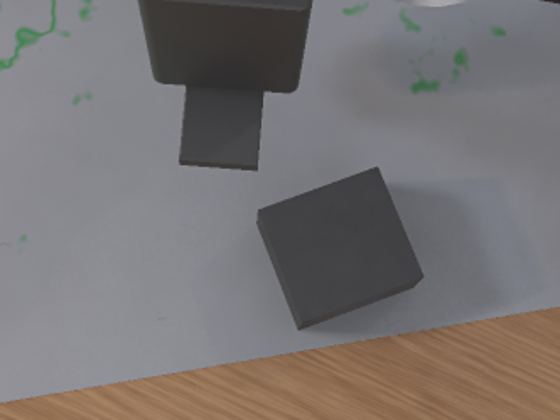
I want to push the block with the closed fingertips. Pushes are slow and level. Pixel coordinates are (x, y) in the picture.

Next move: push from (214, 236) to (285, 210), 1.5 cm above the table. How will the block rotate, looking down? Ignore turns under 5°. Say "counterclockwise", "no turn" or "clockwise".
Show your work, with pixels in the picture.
In the picture, it goes mostly right.
The center of mass is at (337, 249).
The push's line passes above the center of mass.
Pushing right, above the center of mass, turns it clockwise.
Answer: clockwise
